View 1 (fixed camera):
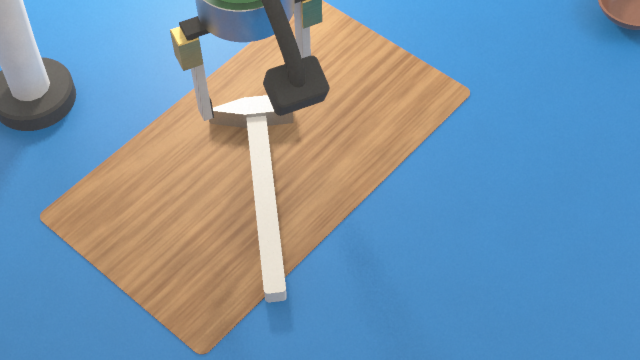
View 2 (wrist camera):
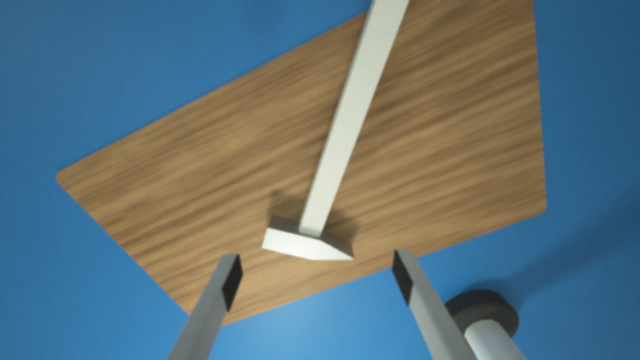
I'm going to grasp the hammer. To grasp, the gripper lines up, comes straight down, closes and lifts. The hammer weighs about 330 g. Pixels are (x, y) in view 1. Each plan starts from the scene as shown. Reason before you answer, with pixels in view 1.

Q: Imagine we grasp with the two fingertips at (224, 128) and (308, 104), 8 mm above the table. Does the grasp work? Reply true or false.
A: Way in: clear.
The fingers overlap it by 15 mm from their tips.
Width at the pads: 57 mm
Once gripped, the pads press on it about 20° from head-on.
Weight: about 330 g
Center of mass: (259, 123), 10 mm horizontally from the middle of where it's gripped
The pads can hold that.
Answer: true

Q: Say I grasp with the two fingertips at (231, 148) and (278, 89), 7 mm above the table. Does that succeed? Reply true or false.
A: Way in: clear.
The fingers overlap it by 16 mm from their tips.
Width at the pads: 36 mm
Once gripped, the pads press on it about 10° from head-on.
Weight: about 330 g
Center of mass: (259, 123), 12 mm horizontally from the middle of where it's gripped
The pads can hold that.
Answer: true

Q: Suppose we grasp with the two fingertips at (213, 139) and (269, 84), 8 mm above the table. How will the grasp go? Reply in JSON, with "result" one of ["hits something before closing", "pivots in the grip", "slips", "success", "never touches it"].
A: Way in: clear.
The fingers overlap it by 15 mm from their tips.
Width at the pads: 36 mm
Once gripped, the pads press on it about 15° from head-on.
Weight: about 330 g
Center of mass: (259, 123), 27 mm horizontally from the middle of where it's gripped
The pads can hold that.
Answer: {"result": "success"}

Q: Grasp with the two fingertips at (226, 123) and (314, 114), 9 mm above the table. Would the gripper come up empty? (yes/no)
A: Way in: a finger hits the hammer at (224, 109).
Answer: yes

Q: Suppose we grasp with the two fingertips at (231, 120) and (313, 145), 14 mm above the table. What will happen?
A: Way in: a finger hits the hammer at (233, 109).
Answer: A finger hits the hammer on the way in.
